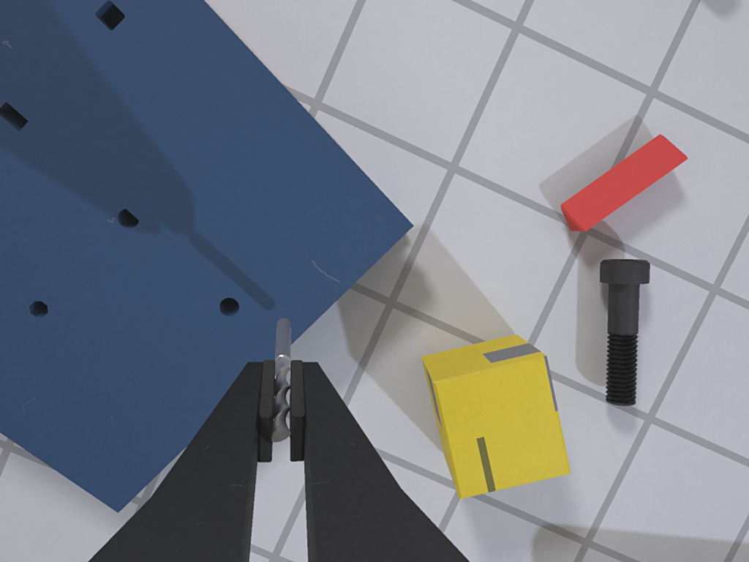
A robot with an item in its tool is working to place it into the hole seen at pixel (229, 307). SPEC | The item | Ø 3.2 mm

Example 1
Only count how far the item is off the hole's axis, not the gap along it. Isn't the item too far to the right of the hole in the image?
Yes

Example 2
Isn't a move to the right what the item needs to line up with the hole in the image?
No

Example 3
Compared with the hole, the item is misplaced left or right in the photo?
Right

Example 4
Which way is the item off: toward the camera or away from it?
Away from the camera, 2 mm.

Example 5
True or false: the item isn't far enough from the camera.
False

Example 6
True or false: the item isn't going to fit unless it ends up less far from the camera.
True

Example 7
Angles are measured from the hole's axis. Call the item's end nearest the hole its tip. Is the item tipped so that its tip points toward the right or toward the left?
Its tip points toward the right.

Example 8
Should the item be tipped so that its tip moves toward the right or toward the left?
Its tip should move toward the left.

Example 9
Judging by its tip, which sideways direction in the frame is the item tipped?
Right
